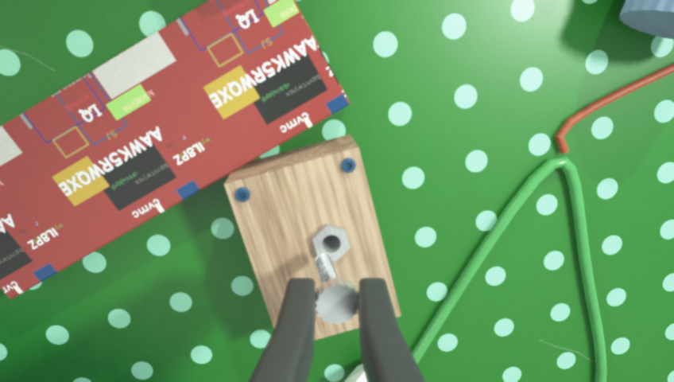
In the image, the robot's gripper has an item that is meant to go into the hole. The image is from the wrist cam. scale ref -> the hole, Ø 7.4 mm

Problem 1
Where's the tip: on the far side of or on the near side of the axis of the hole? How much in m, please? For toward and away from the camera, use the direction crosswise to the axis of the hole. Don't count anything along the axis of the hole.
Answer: far side, 0.003 m
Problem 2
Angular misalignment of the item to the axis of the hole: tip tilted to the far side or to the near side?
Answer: near side
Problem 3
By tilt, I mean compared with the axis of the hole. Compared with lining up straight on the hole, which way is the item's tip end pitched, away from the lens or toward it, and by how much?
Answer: Toward the lens, 3°
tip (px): (323, 260)
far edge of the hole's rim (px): (332, 252)
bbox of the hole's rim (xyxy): [322, 235, 340, 252]
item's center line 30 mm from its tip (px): (337, 303)
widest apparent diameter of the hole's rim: 19 px
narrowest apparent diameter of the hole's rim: 18 px
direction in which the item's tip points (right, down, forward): [-0.18, -0.31, 0.93]
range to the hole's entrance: 18.1 cm
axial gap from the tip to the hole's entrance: 0.007 m
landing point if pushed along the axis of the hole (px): (322, 253)
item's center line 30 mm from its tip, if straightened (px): (328, 300)
